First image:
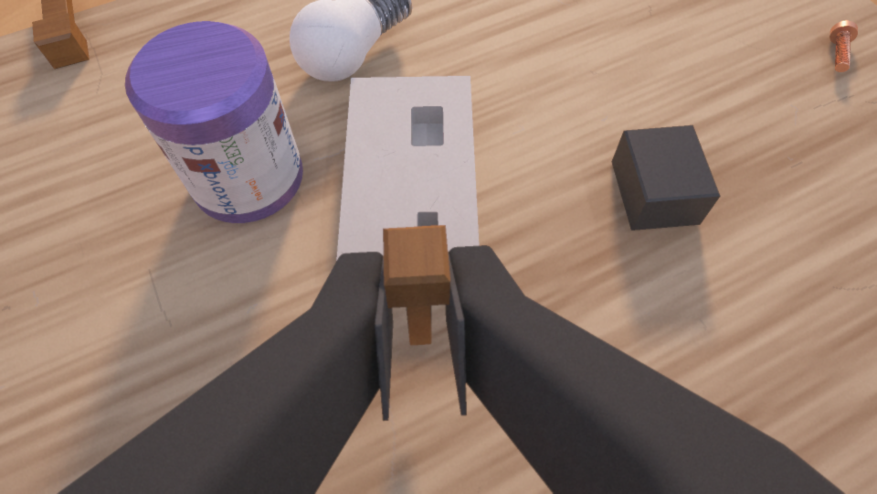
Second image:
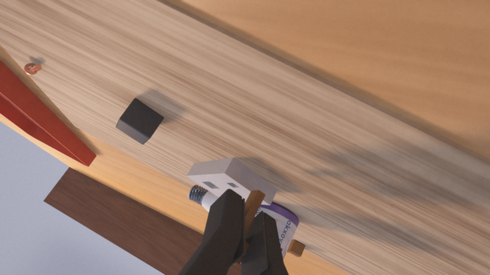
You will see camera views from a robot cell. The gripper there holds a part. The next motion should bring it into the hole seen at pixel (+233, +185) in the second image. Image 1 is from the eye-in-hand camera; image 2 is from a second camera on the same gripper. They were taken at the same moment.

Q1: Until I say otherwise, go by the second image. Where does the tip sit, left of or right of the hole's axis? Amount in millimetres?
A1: Right, 14.5 mm
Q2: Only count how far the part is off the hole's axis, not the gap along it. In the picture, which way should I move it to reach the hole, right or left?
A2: left
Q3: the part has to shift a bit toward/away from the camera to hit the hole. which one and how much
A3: away, 25.5 mm
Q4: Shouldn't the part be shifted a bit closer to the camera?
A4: No
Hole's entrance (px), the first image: [427, 225]
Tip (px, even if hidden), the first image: [419, 328]
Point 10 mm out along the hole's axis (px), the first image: [426, 204]
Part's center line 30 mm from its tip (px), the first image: [416, 270]
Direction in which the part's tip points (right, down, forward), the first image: [0.00, 0.48, 0.88]
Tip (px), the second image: [258, 192]
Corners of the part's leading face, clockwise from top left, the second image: [252, 190], [259, 190], [265, 194], [258, 194]
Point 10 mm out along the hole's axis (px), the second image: [225, 199]
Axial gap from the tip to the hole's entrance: 3.1 mm
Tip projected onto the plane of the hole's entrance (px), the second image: [261, 187]
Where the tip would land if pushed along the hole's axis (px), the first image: [420, 333]
